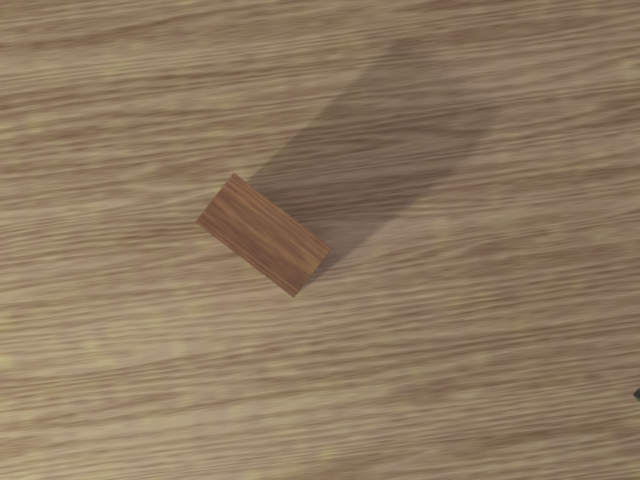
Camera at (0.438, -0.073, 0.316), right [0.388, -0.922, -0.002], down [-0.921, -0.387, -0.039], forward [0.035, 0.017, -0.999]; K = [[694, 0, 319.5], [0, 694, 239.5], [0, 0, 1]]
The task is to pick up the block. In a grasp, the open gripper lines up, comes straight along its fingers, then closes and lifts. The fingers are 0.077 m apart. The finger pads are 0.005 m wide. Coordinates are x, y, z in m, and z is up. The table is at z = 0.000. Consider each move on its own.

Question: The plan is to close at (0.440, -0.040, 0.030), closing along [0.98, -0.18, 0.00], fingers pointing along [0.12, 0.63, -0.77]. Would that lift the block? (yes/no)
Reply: yes

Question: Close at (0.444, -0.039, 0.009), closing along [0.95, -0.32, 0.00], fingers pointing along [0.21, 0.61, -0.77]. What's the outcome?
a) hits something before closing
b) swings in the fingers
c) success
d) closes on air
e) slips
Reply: c

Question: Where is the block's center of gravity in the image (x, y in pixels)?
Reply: (267, 237)

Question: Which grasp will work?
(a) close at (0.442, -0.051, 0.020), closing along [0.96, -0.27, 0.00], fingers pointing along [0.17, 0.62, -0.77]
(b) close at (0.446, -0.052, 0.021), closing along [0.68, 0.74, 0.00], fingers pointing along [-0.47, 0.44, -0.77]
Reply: (a)

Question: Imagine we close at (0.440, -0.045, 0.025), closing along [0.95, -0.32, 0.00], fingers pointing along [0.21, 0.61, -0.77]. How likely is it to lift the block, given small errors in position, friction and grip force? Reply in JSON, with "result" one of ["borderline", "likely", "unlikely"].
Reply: {"result": "likely"}

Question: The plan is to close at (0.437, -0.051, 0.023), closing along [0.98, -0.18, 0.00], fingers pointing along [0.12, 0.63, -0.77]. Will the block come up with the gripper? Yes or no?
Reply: Yes

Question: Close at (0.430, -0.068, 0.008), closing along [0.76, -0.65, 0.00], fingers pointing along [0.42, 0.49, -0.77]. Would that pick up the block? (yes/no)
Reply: no

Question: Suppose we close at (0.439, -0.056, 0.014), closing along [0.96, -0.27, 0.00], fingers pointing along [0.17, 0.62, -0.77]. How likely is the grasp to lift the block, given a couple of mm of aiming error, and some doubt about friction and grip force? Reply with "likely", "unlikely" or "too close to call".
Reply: likely
